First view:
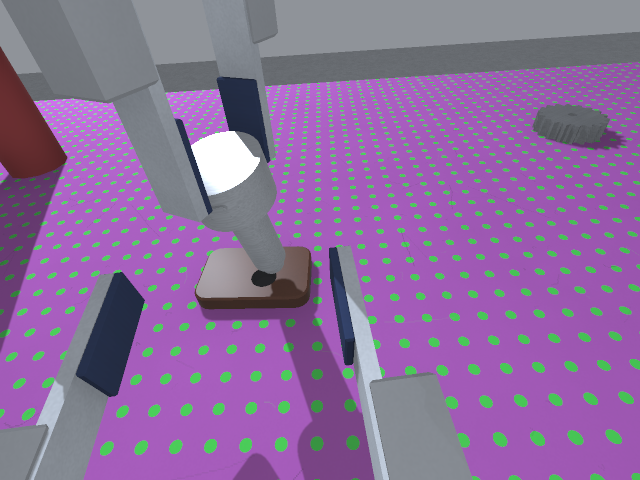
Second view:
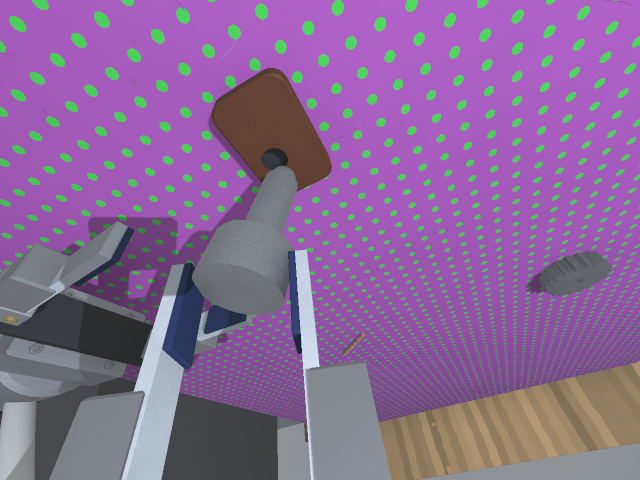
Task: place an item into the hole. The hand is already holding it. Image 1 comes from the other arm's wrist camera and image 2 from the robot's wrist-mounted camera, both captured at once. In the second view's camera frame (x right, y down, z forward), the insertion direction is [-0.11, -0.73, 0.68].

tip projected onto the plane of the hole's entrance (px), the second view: [283, 167]
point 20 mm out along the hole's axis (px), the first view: [256, 247]
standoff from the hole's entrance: 7.2 mm

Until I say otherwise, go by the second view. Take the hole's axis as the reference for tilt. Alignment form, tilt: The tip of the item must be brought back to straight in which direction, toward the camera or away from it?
The tip must be brought back 2° away from the camera.

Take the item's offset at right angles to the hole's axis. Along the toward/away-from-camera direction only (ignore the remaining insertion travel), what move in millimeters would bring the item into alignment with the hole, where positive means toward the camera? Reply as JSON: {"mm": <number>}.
{"mm": 4.0}

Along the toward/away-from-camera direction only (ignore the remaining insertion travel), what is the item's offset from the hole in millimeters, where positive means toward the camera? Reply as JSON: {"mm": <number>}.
{"mm": -4.0}
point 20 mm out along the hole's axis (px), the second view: [275, 184]
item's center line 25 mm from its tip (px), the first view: [256, 234]
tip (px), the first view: [273, 264]
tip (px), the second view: [284, 175]
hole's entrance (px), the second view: [274, 159]
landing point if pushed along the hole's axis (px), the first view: [275, 274]
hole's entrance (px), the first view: [263, 277]
